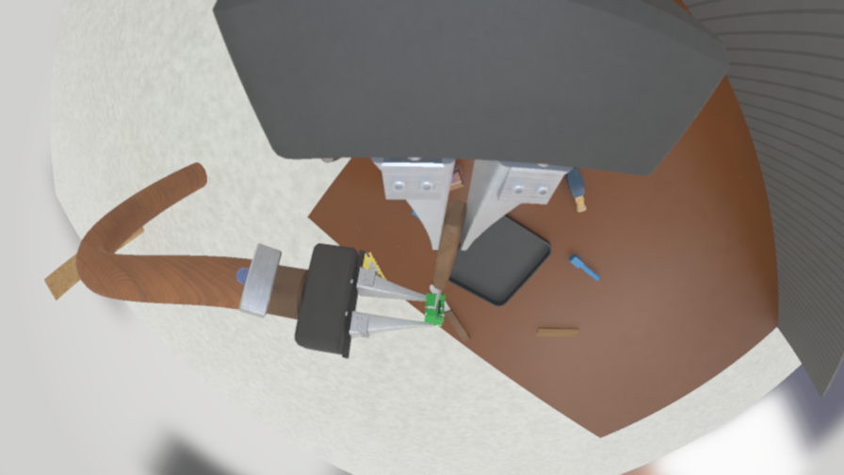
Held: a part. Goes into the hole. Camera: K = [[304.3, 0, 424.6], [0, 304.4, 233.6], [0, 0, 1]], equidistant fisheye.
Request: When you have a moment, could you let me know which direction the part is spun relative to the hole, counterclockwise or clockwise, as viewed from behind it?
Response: Clockwise

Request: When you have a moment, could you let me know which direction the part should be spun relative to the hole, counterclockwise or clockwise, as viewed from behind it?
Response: Counterclockwise

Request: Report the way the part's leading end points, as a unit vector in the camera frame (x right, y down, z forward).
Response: [-0.02, 0.47, 0.88]

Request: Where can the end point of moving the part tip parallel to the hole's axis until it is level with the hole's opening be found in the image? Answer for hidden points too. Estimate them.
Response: [436, 308]

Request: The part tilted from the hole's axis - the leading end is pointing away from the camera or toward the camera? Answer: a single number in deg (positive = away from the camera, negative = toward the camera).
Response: 0

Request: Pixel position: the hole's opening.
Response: [439, 306]

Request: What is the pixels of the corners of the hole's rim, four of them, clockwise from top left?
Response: [438, 300], [440, 300], [440, 313], [437, 313]

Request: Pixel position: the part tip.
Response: [436, 303]

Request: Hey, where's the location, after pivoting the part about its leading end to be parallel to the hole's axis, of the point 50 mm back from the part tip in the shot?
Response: [440, 285]

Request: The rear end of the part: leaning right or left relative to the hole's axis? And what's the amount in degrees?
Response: 0°

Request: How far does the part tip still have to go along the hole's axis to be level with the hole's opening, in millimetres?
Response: Hard to tell at this size: about 1 to 31 mm. A closer look would help.

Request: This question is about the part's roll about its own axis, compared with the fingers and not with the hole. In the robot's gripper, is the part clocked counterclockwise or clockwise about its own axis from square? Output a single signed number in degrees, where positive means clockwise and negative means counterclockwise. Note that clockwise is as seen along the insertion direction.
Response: 21

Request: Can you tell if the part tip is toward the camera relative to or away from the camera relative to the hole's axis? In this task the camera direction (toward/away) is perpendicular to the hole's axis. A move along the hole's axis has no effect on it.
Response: toward

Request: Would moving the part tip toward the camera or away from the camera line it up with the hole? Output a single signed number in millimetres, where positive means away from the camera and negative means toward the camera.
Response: 1.9
